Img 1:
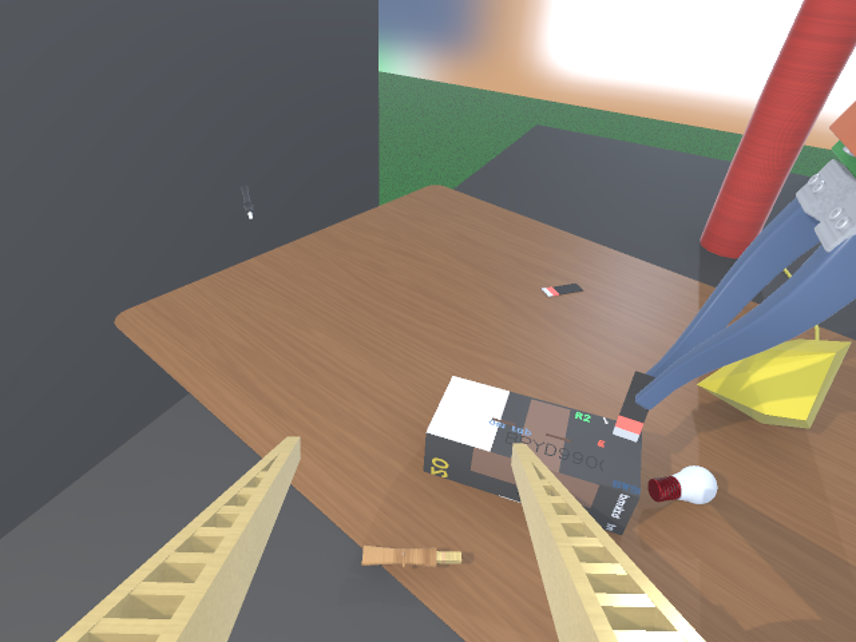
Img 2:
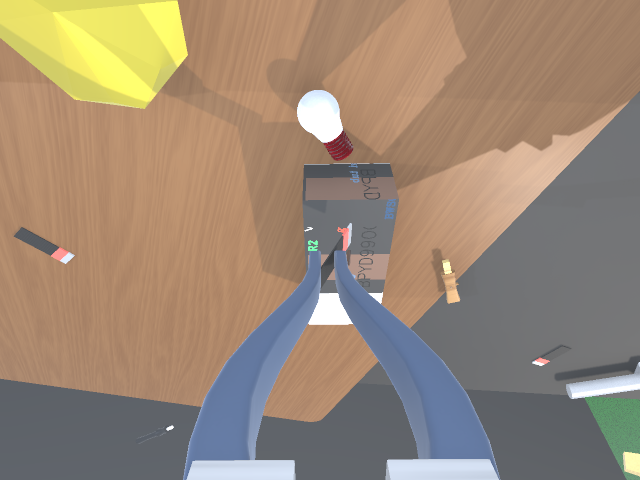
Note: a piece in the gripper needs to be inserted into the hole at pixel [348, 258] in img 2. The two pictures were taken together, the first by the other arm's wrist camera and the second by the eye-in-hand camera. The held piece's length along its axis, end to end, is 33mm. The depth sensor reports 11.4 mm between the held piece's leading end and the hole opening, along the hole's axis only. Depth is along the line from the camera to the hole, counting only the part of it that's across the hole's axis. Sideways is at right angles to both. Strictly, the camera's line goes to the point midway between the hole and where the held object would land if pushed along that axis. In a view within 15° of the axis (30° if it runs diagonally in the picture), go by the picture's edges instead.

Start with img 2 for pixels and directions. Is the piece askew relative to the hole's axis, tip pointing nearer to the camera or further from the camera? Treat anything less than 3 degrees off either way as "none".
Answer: Further

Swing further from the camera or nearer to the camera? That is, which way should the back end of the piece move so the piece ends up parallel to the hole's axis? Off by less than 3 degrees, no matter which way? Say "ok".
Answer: Further

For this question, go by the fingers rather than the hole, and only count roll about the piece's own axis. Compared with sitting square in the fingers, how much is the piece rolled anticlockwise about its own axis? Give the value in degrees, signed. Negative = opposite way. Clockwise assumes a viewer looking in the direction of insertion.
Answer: -1

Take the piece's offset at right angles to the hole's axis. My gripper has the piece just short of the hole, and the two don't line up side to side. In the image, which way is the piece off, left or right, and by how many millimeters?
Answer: Right, 2.1 mm

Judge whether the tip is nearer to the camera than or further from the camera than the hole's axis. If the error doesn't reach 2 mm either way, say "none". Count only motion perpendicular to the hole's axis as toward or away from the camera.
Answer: Nearer

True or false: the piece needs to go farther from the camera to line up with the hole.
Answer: True

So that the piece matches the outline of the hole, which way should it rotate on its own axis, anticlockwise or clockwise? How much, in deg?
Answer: 0 degrees
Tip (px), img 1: [624, 437]
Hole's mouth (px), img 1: [558, 437]
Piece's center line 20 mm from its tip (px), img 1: [638, 400]
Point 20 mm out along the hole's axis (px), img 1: [566, 410]
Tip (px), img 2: [350, 233]
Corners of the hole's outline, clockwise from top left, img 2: [347, 250], [350, 250], [349, 265], [346, 265]
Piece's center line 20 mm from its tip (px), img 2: [333, 259]
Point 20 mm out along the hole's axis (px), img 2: [350, 286]
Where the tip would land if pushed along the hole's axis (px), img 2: [348, 217]
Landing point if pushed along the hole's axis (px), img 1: [618, 453]

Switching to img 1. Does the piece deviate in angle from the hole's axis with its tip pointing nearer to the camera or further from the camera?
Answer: Nearer

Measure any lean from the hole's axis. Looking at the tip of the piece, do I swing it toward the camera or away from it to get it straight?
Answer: Away

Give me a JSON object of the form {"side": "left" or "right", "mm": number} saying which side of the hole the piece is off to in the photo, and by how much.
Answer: {"side": "right", "mm": 29.1}

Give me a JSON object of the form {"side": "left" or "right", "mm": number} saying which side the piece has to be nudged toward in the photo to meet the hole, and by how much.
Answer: {"side": "left", "mm": 29.1}
